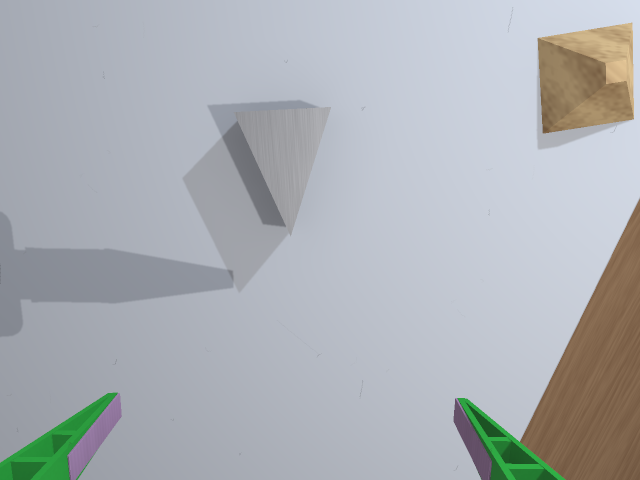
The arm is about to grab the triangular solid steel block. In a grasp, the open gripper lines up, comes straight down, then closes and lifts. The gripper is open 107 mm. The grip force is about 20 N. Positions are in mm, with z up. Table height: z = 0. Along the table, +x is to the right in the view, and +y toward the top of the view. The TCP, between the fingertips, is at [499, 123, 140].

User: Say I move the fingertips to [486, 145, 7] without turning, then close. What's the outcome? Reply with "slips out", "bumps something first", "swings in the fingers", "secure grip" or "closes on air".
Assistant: closes on air

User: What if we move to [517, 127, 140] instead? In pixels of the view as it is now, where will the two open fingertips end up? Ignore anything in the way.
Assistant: [178, 393] and [512, 398]
